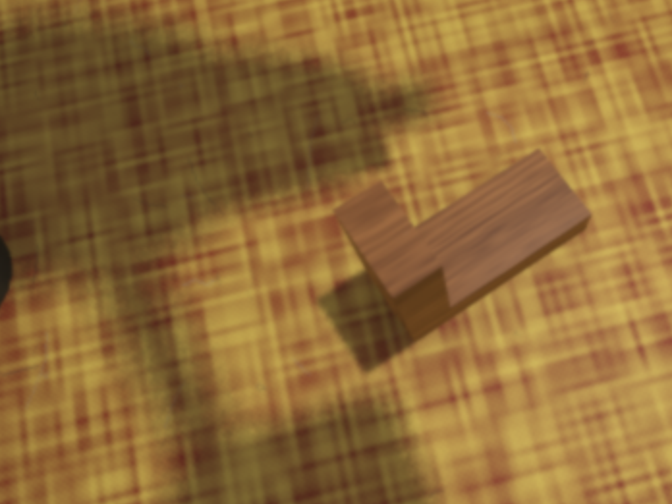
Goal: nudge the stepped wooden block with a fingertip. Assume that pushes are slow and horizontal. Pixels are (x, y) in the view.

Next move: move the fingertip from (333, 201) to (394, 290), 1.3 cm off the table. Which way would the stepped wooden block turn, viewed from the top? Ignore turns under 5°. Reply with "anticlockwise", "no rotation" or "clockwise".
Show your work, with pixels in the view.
In the view, it goes mostly down.
The center of mass is at (448, 251). Projected to the push's height, it's at (449, 256).
The push's line passes left of the center of mass.
Pushing down, left of the center of mass, turns it counterclockwise.
Answer: anticlockwise
